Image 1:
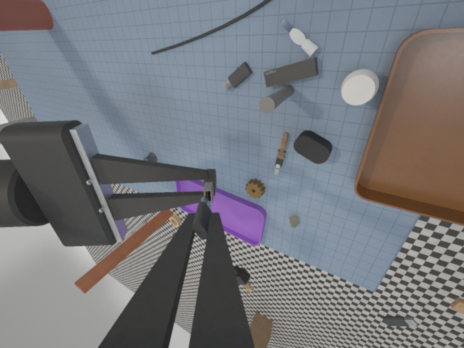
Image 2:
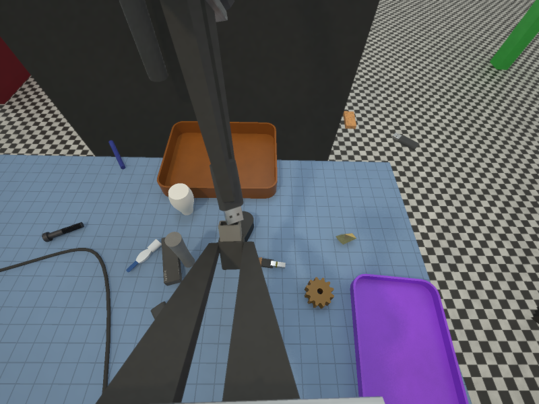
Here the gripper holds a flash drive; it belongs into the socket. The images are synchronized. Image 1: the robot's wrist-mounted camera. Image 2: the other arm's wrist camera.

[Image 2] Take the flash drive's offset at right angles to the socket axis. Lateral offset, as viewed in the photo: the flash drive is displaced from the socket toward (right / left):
Right

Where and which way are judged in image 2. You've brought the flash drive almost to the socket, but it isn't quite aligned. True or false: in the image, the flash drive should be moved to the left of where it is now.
True

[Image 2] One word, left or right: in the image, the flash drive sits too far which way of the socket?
right

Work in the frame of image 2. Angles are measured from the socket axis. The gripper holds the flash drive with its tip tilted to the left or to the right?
The tip is tilted to the right.

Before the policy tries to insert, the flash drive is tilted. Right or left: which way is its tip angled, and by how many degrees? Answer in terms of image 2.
Right, 5 degrees

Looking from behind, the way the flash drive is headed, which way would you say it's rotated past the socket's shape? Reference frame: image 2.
Counterclockwise.

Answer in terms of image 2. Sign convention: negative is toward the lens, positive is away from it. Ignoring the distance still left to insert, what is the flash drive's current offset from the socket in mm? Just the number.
-2.5

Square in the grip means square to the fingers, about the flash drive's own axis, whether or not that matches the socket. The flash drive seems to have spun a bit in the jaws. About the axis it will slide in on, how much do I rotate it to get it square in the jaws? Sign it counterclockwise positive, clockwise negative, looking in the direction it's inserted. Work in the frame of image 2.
-26°

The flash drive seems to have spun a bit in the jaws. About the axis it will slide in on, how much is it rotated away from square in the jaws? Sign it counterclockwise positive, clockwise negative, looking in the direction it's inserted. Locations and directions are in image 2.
26°
